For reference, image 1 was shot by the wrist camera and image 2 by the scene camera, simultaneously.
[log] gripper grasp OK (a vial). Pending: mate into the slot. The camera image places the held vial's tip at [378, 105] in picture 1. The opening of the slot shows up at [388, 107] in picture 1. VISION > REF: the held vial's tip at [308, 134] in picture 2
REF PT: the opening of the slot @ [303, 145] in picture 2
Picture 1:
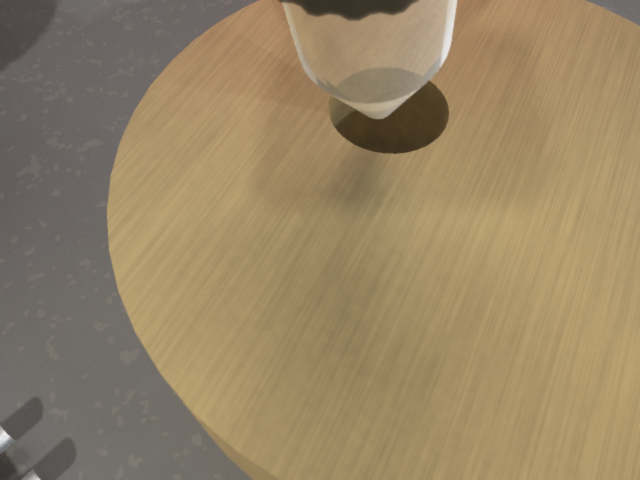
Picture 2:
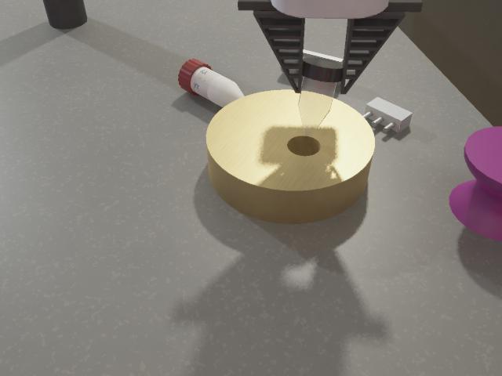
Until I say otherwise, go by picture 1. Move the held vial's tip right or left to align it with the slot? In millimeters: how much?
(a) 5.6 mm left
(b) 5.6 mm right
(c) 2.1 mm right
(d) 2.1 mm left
c
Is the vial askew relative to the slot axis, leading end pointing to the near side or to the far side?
Far side
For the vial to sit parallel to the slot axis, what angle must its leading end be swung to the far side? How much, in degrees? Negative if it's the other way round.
-17
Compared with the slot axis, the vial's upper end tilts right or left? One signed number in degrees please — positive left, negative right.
5
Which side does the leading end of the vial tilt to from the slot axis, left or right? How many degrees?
Right, 5°
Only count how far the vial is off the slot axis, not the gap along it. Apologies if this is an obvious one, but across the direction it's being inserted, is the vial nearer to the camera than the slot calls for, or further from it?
nearer
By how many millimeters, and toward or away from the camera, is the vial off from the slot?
6.1 mm toward the camera.
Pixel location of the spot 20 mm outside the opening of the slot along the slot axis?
[400, 24]
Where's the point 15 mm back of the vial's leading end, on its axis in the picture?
[374, 59]
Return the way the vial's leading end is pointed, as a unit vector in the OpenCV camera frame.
[0.14, 0.27, 0.95]
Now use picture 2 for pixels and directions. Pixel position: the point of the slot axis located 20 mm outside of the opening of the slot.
[305, 123]
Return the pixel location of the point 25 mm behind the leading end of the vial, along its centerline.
[315, 102]
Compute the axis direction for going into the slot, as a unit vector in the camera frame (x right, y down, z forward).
[0.01, 0.73, 0.69]
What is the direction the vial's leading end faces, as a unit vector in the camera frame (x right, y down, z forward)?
[-0.14, 0.88, 0.46]
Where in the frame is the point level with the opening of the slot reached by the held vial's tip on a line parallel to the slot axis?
[307, 141]
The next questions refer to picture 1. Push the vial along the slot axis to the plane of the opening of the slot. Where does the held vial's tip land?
[375, 128]
